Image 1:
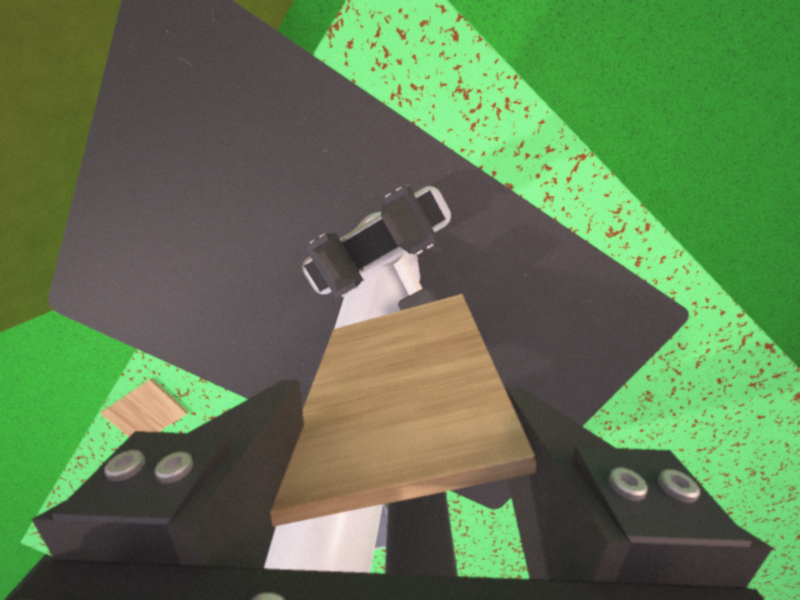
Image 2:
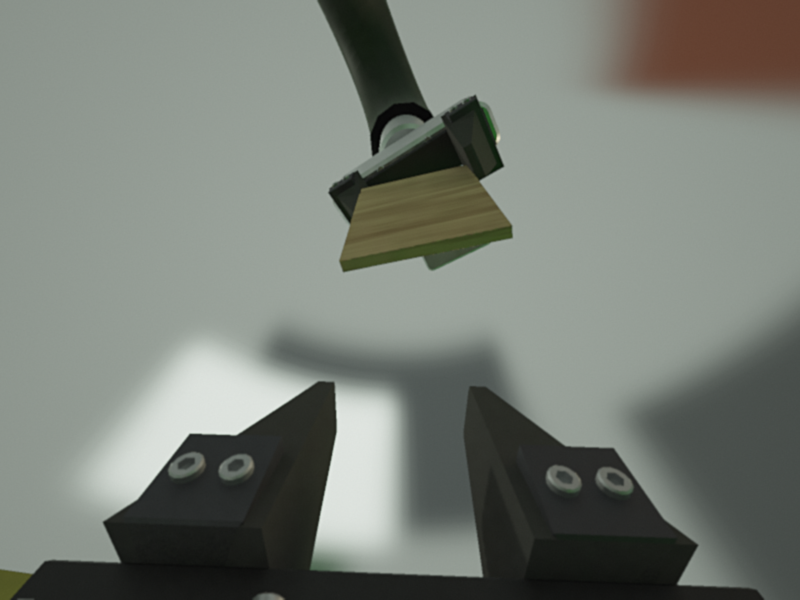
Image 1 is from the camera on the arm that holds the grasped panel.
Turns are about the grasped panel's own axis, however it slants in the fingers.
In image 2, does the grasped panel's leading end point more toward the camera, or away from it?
Toward

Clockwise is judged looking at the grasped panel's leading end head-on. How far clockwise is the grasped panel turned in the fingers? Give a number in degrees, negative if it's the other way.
18
